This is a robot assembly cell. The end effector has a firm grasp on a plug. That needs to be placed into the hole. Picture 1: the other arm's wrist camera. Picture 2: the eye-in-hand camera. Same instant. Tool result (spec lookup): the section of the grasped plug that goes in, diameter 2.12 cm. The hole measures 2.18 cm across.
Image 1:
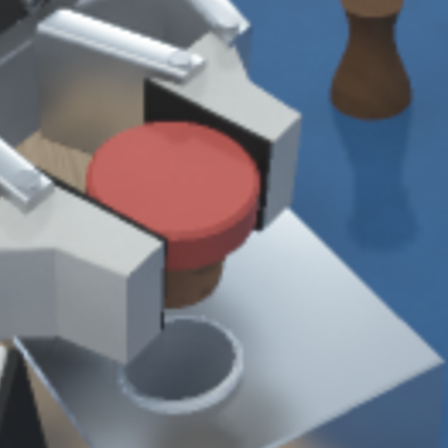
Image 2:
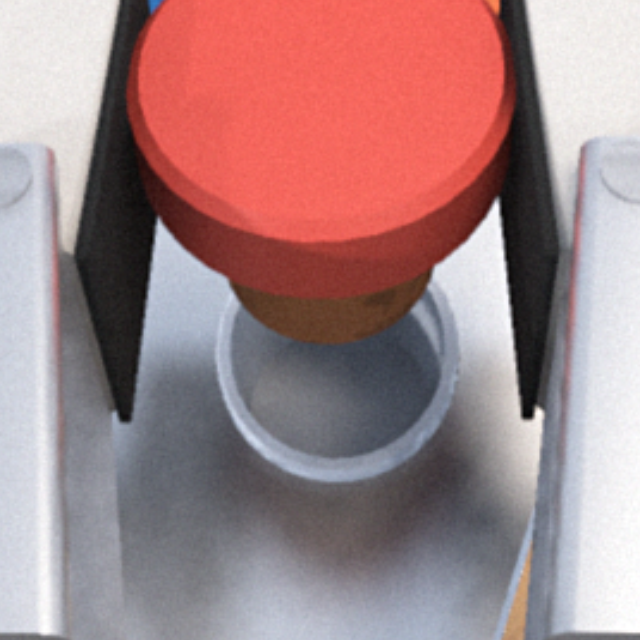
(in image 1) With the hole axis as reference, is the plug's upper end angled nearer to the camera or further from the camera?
nearer
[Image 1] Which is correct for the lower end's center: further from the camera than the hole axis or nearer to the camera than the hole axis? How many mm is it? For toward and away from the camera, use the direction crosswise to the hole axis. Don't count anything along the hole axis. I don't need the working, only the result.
0 mm
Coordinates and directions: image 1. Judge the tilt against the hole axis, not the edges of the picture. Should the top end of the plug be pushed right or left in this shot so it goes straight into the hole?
Left.
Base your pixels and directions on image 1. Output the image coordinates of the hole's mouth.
(179, 358)
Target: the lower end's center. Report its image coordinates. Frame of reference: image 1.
(169, 270)
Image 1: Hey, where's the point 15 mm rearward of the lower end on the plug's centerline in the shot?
(172, 212)
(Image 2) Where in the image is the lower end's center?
(329, 241)
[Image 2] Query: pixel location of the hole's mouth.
(337, 342)
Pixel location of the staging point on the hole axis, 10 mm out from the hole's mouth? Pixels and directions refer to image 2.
(334, 302)
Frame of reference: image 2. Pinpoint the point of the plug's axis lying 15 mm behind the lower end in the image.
(324, 135)
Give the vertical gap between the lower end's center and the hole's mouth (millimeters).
23
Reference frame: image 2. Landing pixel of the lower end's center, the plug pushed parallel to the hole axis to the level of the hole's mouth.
(337, 342)
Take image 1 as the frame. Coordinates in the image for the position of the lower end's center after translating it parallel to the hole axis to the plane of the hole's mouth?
(178, 358)
